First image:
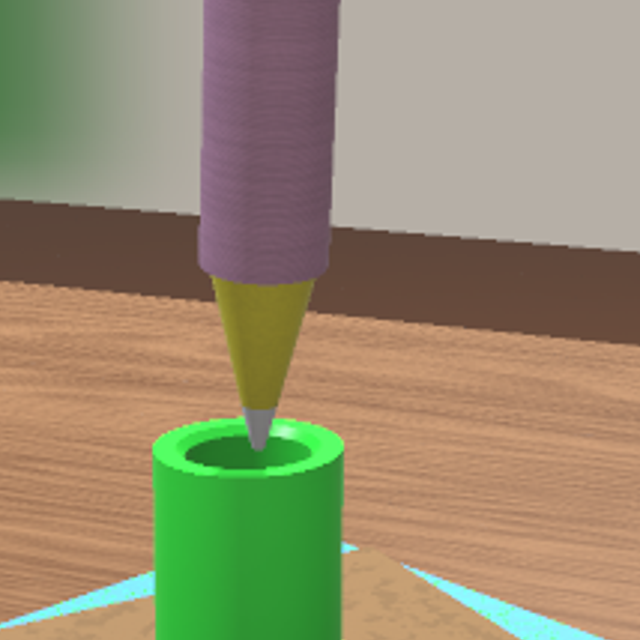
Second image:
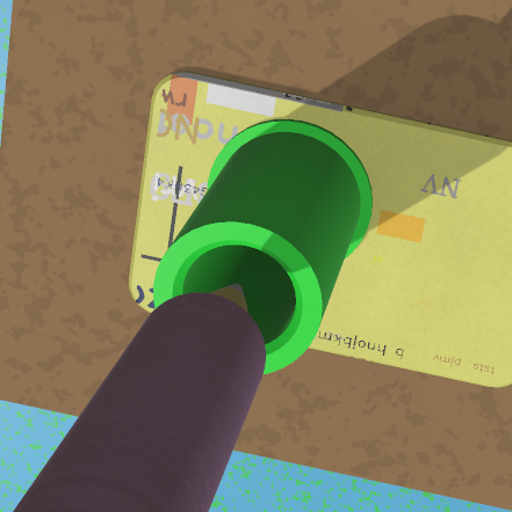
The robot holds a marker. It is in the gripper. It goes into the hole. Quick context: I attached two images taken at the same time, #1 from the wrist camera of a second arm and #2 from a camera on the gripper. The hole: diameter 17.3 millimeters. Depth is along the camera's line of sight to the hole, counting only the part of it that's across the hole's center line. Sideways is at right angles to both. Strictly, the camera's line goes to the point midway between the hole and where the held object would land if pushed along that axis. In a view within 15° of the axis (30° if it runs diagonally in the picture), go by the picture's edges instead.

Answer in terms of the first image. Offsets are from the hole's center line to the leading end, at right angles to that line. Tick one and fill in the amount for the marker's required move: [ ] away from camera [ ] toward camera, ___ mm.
Away from camera, 2 mm
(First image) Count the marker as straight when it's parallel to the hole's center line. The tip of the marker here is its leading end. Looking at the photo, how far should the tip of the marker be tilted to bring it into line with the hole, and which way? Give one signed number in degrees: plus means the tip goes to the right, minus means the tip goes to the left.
1.7°
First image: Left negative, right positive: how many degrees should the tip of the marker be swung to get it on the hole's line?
1.7°
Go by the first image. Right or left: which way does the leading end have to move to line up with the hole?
Left
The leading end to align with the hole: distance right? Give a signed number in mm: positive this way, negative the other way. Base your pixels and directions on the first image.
-1
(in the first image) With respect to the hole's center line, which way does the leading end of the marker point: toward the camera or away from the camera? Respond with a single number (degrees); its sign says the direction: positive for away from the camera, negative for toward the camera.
+7.9
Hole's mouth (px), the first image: (248, 445)
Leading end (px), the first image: (258, 447)
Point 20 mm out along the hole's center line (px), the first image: (248, 301)
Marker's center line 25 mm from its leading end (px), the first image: (263, 273)
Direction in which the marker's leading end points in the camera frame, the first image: [-0.06, 0.95, 0.30]
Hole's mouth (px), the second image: (237, 300)
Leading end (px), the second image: (236, 289)
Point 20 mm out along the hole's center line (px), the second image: (204, 365)
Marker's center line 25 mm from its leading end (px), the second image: (203, 349)
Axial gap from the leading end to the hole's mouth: 0 mm
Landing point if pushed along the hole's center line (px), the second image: (236, 288)
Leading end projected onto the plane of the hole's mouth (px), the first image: (258, 449)
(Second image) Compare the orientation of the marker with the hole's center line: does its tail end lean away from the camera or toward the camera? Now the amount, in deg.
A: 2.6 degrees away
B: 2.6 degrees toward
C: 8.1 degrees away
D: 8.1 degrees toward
D
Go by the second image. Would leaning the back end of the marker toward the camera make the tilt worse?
Yes
